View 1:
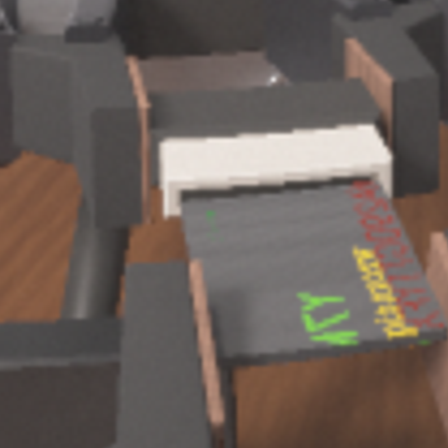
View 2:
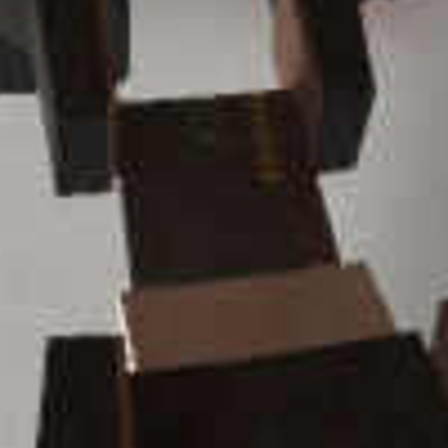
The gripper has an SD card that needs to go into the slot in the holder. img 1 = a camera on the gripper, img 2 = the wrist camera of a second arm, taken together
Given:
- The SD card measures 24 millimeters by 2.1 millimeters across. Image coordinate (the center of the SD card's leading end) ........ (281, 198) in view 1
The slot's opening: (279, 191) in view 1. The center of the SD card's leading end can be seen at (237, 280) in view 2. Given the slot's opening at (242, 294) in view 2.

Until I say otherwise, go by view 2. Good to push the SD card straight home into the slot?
Not yet. Swing the SD card's back end 4.9 degrees left and 8.4 degrees away from the camera, pivoting on its leading end. Then guide it straight in.
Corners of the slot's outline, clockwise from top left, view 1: (178, 189), (378, 172), (378, 190), (178, 207)
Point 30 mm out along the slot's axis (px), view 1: (312, 295)
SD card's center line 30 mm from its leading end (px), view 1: (327, 340)
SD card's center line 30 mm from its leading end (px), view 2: (203, 110)
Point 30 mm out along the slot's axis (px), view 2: (195, 148)
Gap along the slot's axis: 2.6 mm
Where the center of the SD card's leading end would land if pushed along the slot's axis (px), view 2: (241, 294)
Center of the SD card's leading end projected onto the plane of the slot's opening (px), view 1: (278, 191)
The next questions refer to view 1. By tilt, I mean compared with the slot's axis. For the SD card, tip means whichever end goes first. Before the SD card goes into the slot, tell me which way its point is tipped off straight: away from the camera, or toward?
Toward
